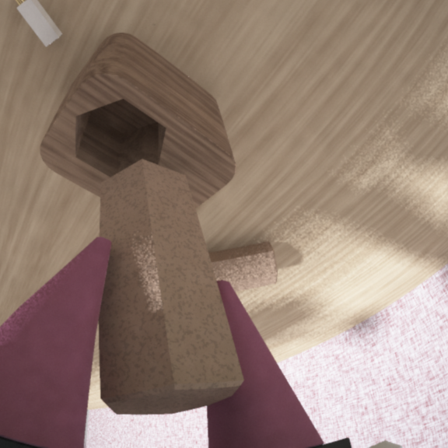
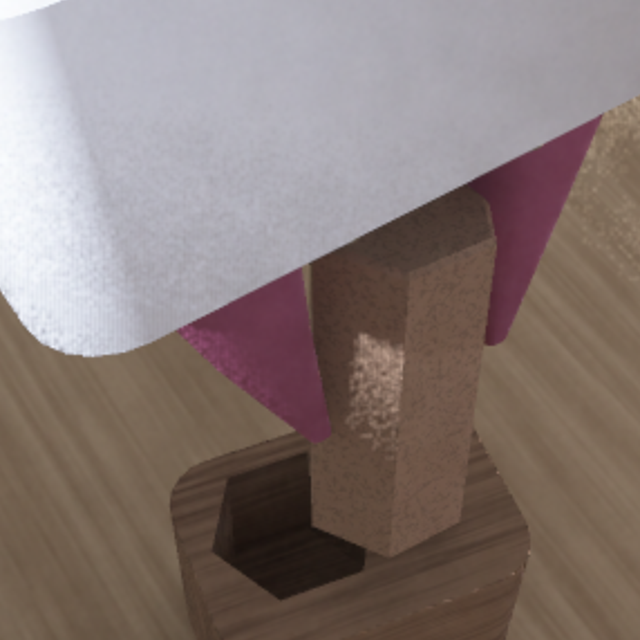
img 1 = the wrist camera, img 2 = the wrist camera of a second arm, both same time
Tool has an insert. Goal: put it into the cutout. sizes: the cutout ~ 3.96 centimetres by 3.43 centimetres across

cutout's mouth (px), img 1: (118, 143)
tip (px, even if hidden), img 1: (144, 195)
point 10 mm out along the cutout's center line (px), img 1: (115, 159)
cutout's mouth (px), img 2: (294, 523)
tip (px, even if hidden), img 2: (383, 494)
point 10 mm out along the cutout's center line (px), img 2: (293, 500)
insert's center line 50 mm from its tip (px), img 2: (393, 327)
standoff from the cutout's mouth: 12 mm
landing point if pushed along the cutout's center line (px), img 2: (381, 521)
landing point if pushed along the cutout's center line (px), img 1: (145, 175)
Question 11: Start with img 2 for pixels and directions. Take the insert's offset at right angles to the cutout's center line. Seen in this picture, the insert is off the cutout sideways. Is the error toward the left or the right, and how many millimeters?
Toward the right, 20 mm
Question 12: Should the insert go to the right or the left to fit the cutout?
It should go to the left.
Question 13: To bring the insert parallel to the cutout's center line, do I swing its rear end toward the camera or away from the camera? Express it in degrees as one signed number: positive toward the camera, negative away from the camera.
7.9
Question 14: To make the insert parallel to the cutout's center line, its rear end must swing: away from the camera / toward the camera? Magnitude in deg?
toward, 7.9°
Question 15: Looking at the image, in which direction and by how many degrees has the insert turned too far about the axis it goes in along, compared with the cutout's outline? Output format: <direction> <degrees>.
counterclockwise 10.2
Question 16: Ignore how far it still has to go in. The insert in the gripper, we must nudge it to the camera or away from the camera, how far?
To the camera, 1 mm.
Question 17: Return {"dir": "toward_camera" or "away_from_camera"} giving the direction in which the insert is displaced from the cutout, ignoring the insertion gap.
{"dir": "away_from_camera"}
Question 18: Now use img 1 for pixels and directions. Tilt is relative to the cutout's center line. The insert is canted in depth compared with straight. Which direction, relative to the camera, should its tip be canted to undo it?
Toward the camera
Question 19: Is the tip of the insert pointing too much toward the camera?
No
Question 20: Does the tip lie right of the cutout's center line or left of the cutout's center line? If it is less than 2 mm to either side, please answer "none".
right
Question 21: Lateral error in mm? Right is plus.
12 mm
